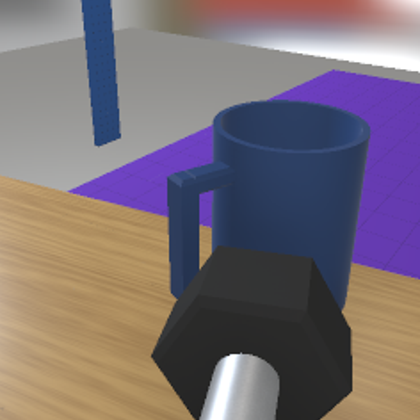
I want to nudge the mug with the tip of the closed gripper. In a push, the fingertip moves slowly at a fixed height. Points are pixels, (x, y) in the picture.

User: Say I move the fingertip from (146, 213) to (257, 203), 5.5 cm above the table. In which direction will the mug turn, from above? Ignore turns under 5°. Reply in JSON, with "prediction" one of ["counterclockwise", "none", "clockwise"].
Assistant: {"prediction": "none"}
